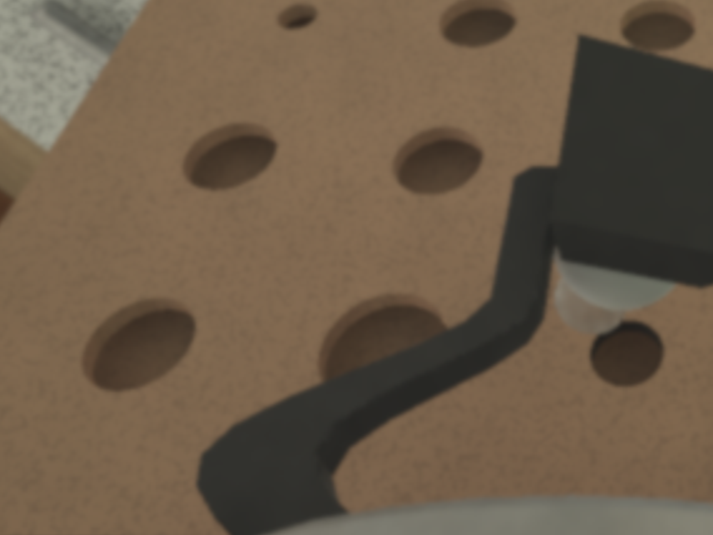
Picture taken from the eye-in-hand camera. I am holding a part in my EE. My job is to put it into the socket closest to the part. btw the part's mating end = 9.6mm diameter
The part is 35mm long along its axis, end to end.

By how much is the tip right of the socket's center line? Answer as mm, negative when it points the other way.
-4
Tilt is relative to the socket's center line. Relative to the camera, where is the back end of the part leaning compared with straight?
Toward the camera
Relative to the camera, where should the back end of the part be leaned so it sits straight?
Away from the camera
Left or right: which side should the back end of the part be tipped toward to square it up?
Left
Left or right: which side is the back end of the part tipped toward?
Right
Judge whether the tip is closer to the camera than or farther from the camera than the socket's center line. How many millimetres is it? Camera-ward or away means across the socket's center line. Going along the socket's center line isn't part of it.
Closer, 2 mm
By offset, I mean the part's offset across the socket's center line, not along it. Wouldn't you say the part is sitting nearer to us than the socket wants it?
Yes
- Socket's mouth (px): [627, 352]
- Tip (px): [589, 302]
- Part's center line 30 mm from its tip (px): [659, 169]
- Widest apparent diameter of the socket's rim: 75 px
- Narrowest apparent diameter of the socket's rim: 66 px
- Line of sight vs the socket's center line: 28 degrees
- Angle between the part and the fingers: 89 degrees
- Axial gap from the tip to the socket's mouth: 19 mm
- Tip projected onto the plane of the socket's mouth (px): [601, 370]
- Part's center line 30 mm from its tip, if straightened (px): [564, 154]
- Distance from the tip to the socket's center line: 5 mm
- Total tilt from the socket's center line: 20 degrees
